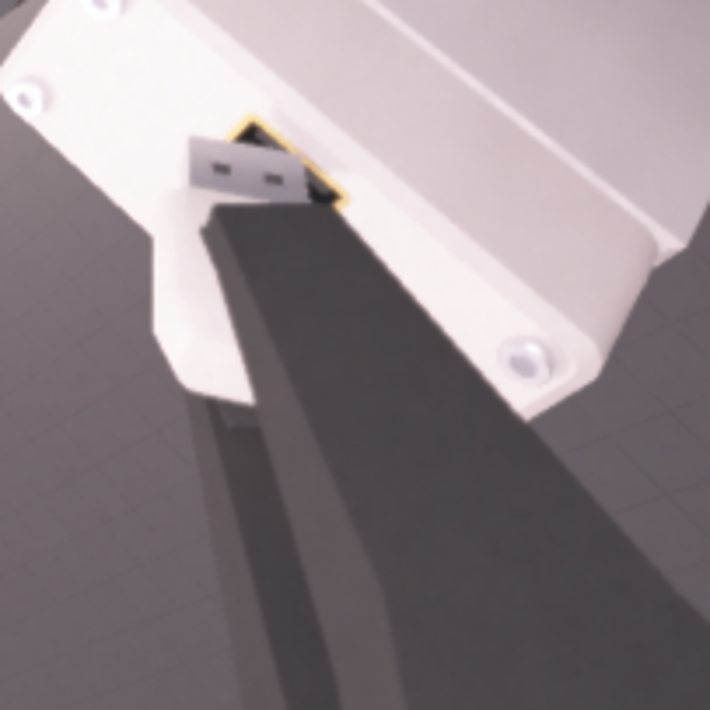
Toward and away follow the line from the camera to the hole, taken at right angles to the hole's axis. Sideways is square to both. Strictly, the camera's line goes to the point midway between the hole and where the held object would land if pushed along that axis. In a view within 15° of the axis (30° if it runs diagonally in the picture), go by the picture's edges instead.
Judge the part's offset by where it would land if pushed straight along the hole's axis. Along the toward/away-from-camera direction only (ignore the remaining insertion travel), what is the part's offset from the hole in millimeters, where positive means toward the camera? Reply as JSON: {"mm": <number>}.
{"mm": 0.9}
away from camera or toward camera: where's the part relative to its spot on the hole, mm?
toward camera, 0.9 mm
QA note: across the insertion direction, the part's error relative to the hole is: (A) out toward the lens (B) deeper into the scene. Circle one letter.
A
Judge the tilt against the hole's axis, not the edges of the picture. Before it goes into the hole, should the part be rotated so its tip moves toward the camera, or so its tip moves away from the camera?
It should be rotated so its tip moves toward the camera.
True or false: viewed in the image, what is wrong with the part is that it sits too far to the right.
False
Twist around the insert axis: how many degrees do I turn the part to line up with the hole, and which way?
21°, clockwise
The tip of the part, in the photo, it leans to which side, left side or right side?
left
